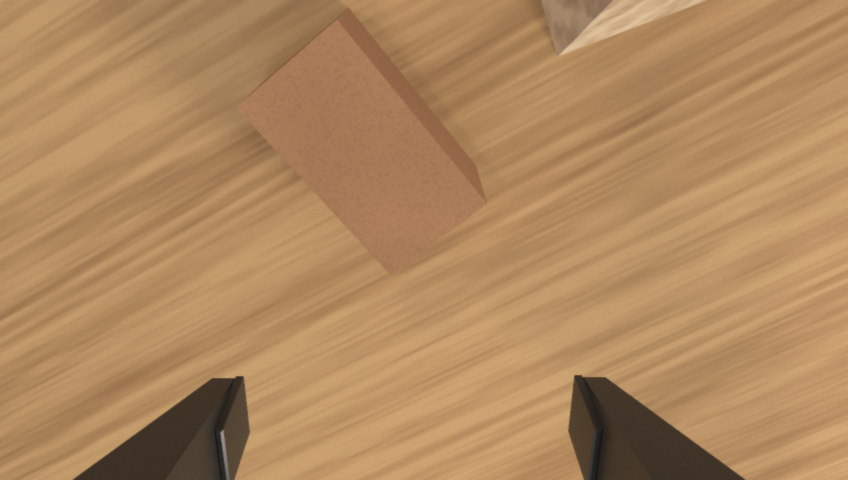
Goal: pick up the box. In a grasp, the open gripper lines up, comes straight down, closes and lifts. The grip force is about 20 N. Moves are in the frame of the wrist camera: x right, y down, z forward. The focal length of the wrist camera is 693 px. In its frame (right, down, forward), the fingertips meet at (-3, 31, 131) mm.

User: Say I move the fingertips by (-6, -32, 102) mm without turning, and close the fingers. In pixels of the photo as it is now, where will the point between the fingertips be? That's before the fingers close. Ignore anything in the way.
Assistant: (397, 237)

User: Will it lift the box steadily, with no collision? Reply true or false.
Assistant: false

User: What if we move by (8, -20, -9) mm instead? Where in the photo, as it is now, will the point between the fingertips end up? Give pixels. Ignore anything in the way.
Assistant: (455, 303)

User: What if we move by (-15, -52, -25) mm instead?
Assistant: (307, 103)

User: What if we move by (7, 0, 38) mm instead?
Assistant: (440, 365)

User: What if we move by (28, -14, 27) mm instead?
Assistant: (533, 315)

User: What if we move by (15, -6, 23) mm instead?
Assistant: (477, 353)

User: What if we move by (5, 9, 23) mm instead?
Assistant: (434, 419)

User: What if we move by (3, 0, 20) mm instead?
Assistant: (424, 381)
